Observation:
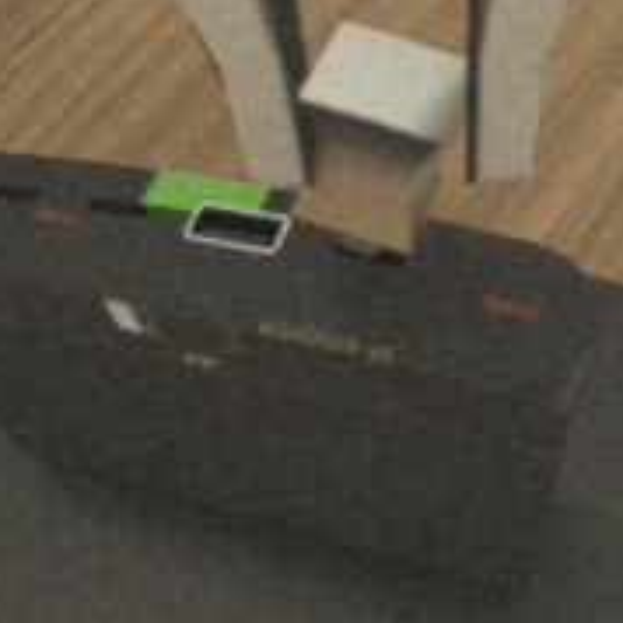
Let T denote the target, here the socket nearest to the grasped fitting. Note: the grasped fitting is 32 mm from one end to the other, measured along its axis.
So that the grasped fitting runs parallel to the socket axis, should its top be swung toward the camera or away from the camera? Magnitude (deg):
away, 5°
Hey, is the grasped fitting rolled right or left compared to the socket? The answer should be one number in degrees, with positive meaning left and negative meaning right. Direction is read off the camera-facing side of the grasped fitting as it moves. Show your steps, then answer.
Across its bottom, its midline runs from (343, 244) to (372, 254)
Matched to the socket, that would run from (343, 244) to (372, 254)
So it's rolled about 0°
=> 0
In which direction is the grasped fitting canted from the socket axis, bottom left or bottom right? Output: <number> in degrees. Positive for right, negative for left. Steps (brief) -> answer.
Bottom at (358, 249)
30 mm back along its center line: (388, 92)
If it were straight, that would be at (333, 81)
The difference has a component of 53.0 px right
At about 9.79 px/mm, that's 53.0 / 9.79 = 5.4 mm
Its top leans asin(5.4 / 30) = 10° that way, so its bottom points left
=> -10
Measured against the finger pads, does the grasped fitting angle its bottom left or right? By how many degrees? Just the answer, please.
left, 11°
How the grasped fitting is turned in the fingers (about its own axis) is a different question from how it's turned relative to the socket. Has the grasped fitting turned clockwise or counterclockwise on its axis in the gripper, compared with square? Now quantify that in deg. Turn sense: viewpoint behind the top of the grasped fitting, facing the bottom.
clockwise, 17°
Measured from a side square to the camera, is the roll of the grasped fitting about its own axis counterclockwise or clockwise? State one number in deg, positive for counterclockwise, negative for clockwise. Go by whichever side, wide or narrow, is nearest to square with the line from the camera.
-11
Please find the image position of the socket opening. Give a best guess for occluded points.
(369, 253)
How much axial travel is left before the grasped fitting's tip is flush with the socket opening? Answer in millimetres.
0.5 mm
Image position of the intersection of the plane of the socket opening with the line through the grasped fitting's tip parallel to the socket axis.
(358, 251)
